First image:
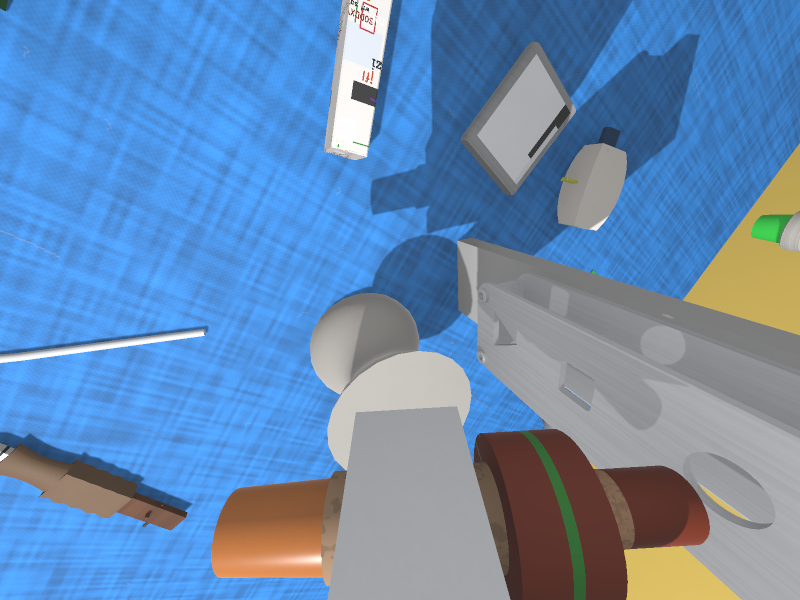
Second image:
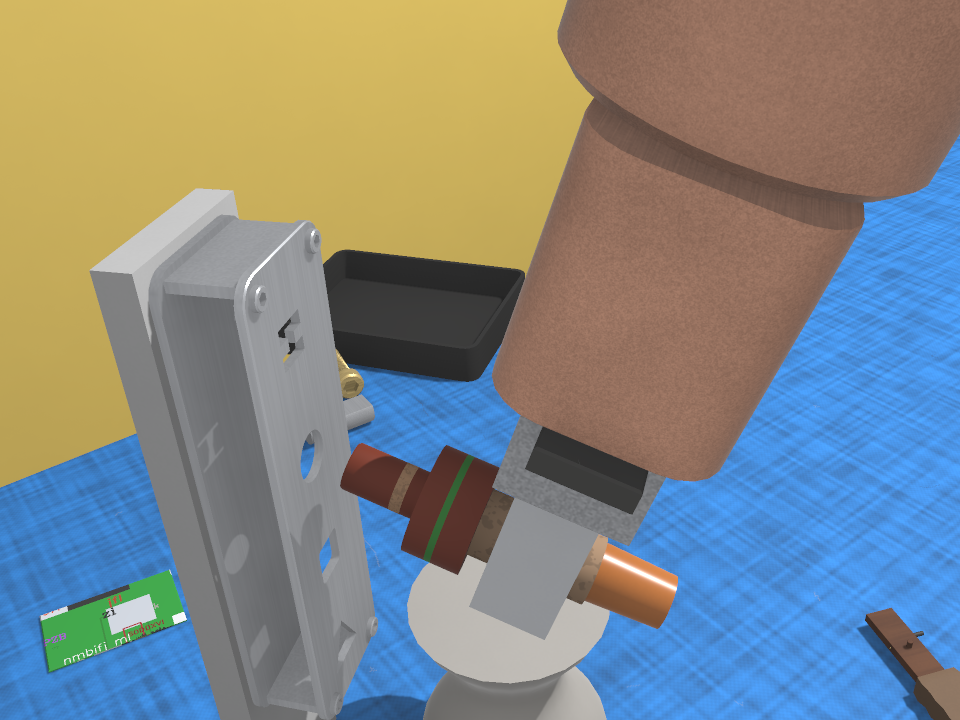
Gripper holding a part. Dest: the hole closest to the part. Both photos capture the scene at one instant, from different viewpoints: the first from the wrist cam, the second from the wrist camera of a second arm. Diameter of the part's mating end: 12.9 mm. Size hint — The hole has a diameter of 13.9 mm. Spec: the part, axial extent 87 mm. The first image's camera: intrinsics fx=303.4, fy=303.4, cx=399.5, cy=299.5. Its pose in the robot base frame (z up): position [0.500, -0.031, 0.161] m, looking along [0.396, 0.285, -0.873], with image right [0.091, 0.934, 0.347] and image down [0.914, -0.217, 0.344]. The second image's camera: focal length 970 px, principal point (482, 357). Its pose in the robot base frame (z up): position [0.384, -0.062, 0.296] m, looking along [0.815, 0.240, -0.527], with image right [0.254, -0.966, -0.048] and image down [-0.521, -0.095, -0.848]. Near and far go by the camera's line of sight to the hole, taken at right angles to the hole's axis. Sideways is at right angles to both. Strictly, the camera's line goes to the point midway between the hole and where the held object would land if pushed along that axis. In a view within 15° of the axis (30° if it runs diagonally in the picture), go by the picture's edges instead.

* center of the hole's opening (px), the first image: (724, 488)
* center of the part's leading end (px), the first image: (677, 502)
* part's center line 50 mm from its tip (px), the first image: (423, 518)
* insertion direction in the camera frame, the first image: [0.93, -0.22, 0.29]
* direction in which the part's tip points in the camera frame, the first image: [1.00, -0.06, 0.00]
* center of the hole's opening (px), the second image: (312, 456)
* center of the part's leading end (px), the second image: (350, 465)
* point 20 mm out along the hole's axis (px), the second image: (384, 465)
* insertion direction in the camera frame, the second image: [-0.97, -0.09, 0.24]
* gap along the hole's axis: 10.3 mm
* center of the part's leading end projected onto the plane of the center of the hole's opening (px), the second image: (314, 460)
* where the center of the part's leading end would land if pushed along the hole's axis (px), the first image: (711, 482)
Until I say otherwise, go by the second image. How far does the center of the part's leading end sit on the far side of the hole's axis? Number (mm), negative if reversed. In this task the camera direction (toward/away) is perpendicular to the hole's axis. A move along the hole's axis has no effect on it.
1.7
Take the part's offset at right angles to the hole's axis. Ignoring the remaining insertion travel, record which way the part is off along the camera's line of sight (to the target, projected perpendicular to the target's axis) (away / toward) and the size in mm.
Away, 1.7 mm
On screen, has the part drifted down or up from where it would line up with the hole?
Down
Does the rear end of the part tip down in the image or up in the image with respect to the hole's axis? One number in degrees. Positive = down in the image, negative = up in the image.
15.8
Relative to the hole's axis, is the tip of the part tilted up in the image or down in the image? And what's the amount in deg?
up, 15.8 degrees
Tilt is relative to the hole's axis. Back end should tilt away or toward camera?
toward
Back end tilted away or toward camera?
away
